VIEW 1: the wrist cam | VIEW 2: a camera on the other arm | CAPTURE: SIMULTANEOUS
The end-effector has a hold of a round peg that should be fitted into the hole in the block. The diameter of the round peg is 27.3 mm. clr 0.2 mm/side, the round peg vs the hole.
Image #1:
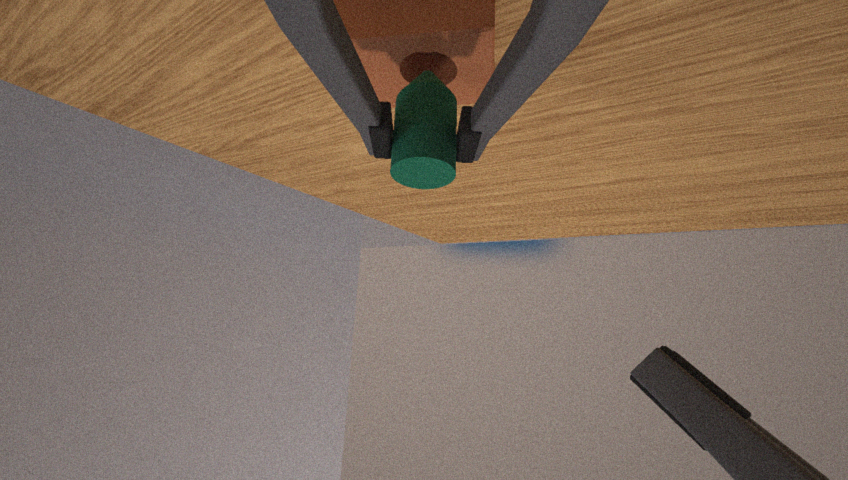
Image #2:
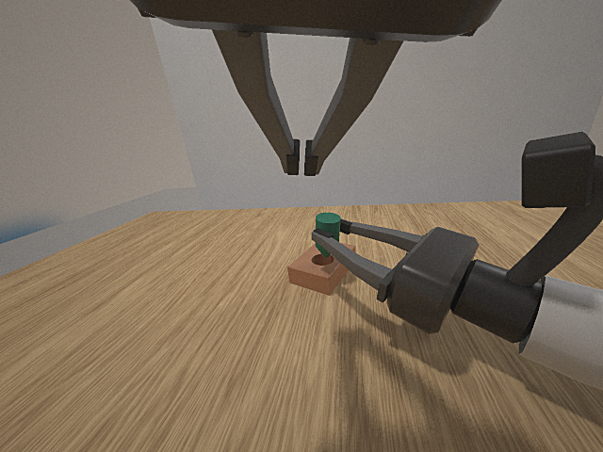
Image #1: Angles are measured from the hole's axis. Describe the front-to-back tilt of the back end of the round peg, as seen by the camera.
Leaning toward the camera

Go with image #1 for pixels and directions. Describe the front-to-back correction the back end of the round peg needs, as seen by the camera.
Leaning away from the camera

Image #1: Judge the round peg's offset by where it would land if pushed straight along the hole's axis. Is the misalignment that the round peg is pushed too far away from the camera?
No

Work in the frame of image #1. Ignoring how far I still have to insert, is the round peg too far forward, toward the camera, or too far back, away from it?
It's too far forward.
